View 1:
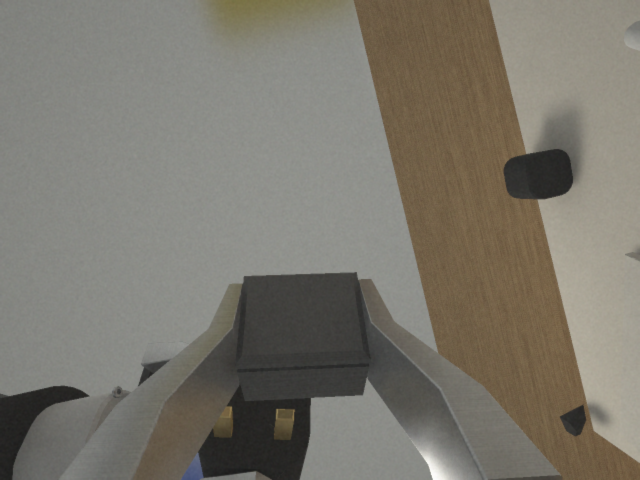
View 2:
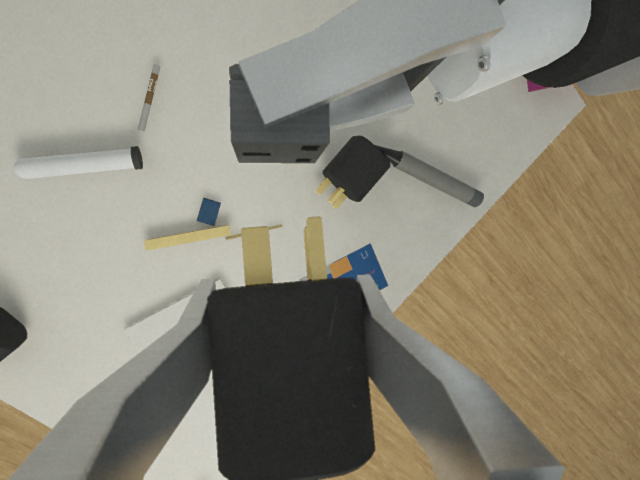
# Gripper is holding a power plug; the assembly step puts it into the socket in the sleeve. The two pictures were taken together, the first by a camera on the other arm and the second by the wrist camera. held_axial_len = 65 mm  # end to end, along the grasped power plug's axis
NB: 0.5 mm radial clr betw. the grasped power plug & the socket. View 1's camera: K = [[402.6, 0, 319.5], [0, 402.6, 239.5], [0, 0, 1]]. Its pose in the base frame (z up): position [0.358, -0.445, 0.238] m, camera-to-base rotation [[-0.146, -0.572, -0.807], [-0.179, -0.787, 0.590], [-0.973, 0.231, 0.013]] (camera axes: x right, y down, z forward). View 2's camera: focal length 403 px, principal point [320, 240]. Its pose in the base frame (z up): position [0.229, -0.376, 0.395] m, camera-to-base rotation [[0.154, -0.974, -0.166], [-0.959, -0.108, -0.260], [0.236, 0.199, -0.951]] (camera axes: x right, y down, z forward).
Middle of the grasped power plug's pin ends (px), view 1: [256, 387]
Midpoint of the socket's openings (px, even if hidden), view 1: [303, 353]
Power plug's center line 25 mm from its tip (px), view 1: [255, 417]
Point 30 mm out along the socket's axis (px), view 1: [304, 393]
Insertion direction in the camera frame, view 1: [0.01, -0.70, -0.71]
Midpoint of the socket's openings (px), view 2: [279, 154]
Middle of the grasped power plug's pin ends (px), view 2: [280, 225]
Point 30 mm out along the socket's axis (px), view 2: [280, 241]
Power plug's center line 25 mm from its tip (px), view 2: [286, 308]
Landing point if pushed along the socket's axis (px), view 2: [278, 143]
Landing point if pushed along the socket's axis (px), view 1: [249, 353]
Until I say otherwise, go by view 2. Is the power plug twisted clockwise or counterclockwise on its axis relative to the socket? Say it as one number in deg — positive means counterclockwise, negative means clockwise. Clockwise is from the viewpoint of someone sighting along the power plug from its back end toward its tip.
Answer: 3
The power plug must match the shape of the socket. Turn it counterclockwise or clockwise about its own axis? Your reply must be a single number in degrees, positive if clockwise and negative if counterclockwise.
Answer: 3
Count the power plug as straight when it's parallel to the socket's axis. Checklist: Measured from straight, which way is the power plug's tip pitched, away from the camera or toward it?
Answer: The tip is pitched 6° away from the camera.
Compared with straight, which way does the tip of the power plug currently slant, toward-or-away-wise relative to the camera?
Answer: Away from the camera
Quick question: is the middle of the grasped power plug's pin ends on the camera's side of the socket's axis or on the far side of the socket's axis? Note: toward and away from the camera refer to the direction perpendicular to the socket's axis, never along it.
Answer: Camera's side
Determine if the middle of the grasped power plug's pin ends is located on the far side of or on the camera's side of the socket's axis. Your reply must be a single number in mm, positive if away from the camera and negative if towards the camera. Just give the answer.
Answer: -17.4
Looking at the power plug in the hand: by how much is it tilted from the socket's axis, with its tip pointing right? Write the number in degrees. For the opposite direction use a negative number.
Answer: -3
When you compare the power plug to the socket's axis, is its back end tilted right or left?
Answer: Right
